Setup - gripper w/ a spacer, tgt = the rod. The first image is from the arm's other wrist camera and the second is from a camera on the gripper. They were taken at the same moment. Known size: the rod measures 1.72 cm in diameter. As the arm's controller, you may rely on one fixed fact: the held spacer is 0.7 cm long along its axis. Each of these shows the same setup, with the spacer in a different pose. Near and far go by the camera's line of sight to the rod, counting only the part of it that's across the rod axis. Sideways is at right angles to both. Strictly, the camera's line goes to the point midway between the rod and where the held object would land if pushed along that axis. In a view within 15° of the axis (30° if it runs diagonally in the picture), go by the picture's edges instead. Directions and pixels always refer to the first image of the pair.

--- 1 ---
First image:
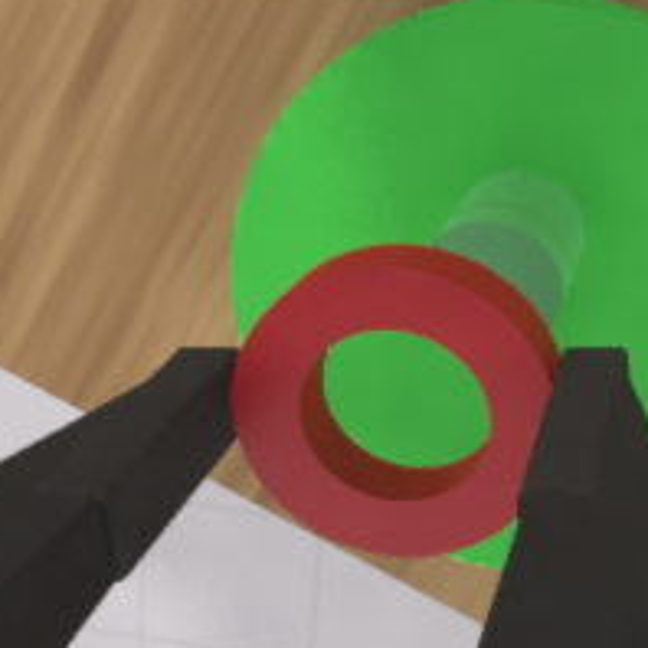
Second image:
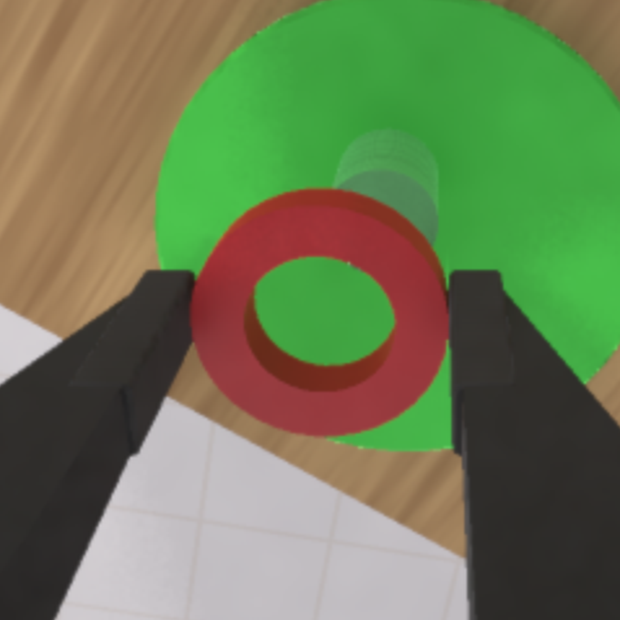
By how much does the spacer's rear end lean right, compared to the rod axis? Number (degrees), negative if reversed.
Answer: -1.4
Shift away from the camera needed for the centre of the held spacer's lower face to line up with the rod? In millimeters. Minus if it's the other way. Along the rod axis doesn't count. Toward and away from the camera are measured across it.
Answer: -11.3
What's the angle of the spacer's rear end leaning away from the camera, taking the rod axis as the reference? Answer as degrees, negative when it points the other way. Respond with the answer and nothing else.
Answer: -0.4
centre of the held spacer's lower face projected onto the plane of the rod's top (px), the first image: (432, 354)
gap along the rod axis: 8.2 mm

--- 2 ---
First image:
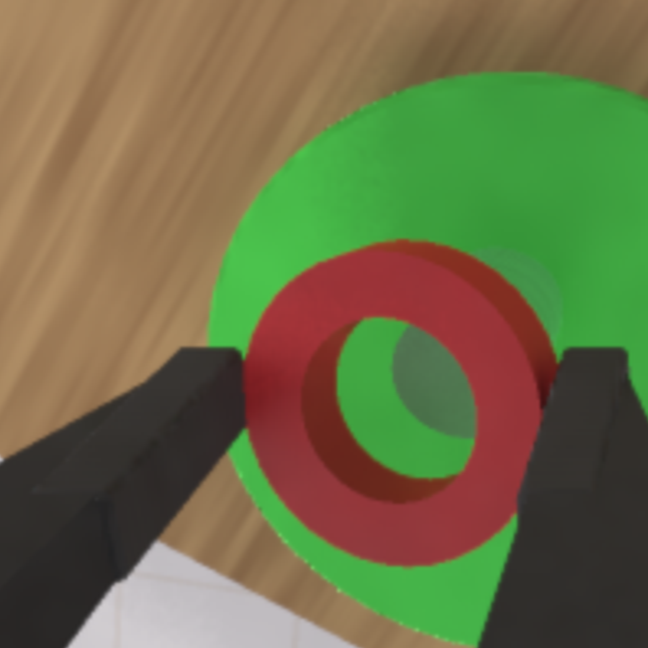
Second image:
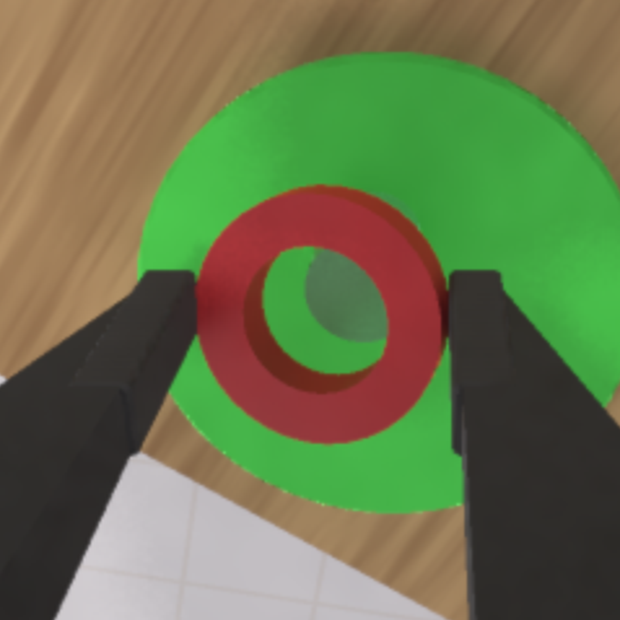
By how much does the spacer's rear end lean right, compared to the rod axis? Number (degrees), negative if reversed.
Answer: -14.8
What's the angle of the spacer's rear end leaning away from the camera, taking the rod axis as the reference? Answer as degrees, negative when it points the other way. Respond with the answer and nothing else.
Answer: -1.8
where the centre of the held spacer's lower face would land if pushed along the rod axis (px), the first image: (429, 373)
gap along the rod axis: 4.6 mm

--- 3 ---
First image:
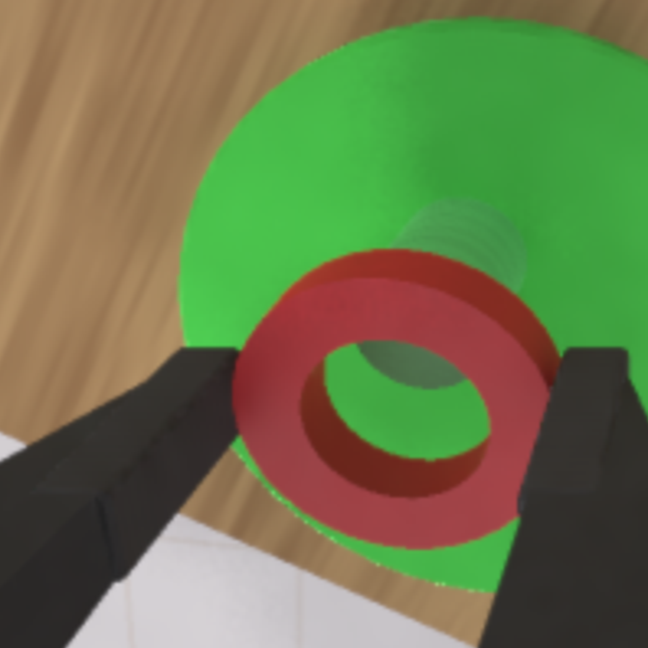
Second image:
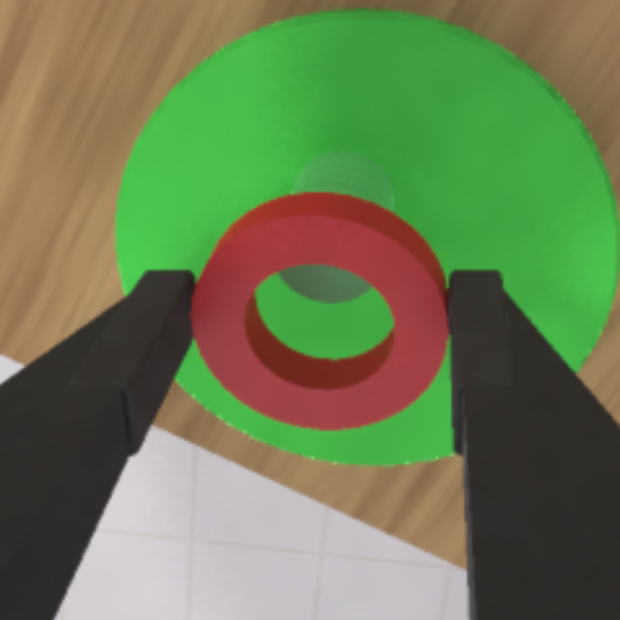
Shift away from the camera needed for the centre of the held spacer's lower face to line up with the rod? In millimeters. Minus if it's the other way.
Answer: -3.8
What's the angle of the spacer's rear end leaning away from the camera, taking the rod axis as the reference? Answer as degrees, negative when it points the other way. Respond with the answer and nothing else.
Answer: 4.0
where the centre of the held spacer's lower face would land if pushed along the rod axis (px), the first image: (428, 359)
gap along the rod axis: 5.8 mm

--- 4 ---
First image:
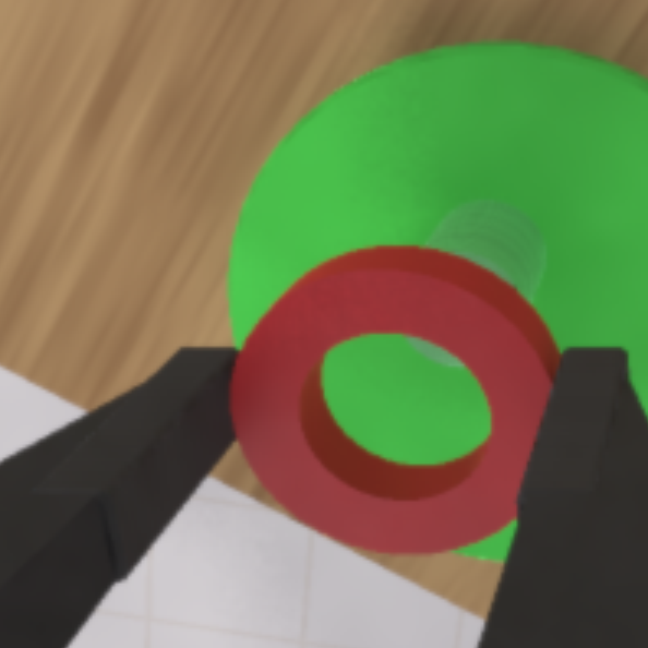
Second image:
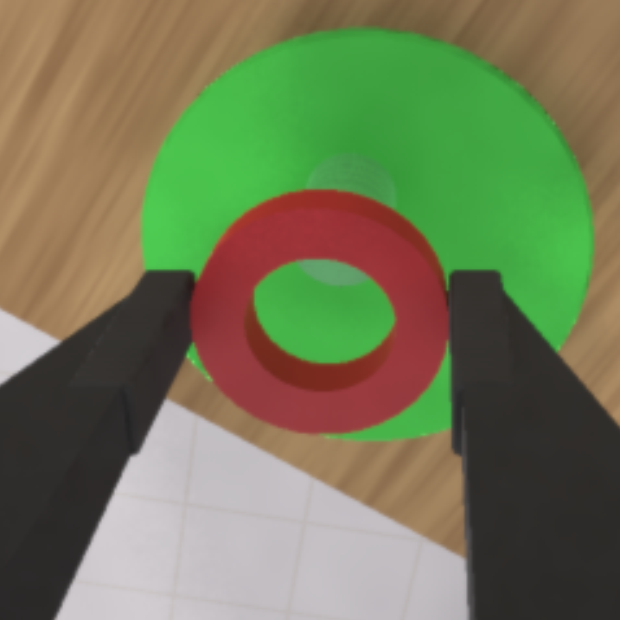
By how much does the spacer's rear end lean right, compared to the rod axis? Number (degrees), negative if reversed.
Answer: -0.2
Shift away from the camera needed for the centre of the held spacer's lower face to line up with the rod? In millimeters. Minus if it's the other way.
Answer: 1.2
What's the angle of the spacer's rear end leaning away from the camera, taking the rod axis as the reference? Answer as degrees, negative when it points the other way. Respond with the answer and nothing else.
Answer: 0.1
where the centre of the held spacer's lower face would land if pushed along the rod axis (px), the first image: (460, 302)
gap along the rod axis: 22.6 mm

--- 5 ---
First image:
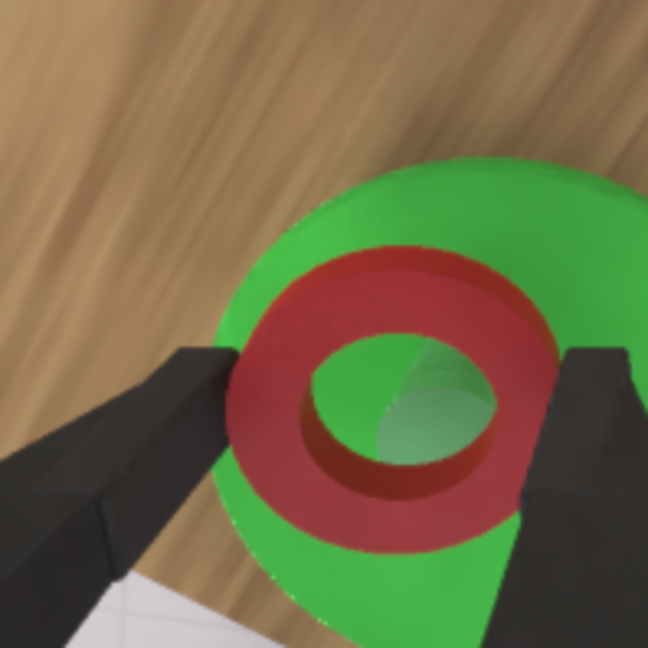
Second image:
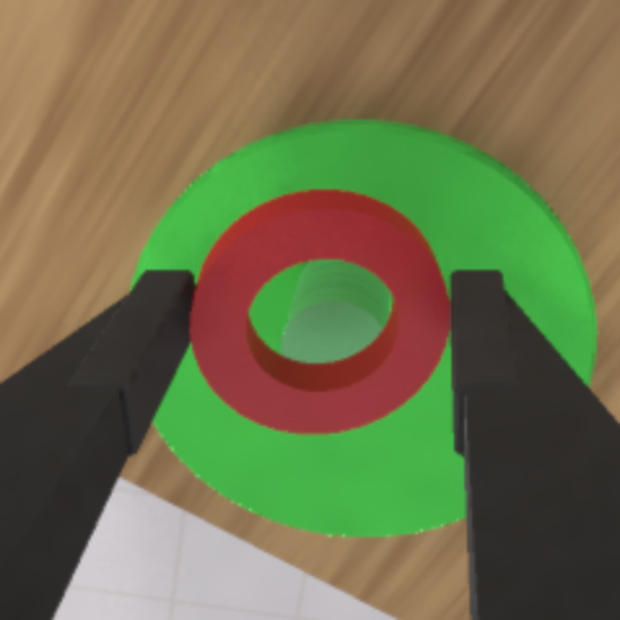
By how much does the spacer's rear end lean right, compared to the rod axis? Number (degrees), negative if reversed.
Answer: 8.4
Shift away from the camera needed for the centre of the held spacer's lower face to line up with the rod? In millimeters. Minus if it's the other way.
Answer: 13.0
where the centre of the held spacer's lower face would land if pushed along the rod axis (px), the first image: (432, 342)
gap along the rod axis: 11.4 mm
